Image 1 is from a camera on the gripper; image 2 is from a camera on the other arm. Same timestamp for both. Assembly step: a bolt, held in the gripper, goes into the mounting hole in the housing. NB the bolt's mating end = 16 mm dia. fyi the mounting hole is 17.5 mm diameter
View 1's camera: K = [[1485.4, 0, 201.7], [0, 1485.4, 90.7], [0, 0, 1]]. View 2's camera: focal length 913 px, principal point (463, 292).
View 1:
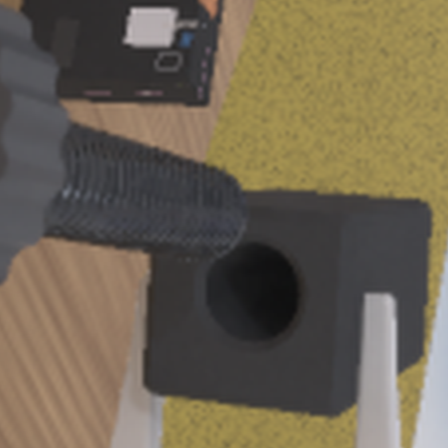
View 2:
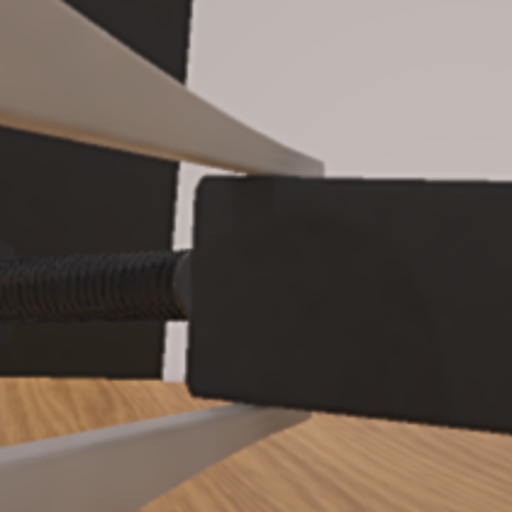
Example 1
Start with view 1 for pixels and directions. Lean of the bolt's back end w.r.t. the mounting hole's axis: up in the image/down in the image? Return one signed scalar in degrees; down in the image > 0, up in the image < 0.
-8
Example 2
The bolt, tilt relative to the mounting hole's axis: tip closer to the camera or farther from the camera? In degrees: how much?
2° closer
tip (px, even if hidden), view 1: (205, 213)
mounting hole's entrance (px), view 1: (249, 292)
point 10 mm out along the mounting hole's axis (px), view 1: (231, 298)
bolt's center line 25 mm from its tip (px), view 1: (137, 197)
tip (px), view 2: (203, 285)
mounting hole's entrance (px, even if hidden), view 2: (248, 281)
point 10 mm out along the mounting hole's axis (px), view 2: (204, 278)
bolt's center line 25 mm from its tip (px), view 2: (119, 287)
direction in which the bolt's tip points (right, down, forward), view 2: [0.89, -0.02, -0.46]
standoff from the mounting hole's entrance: 20.5 mm
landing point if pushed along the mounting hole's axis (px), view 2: (288, 290)
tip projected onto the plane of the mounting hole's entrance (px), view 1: (244, 208)
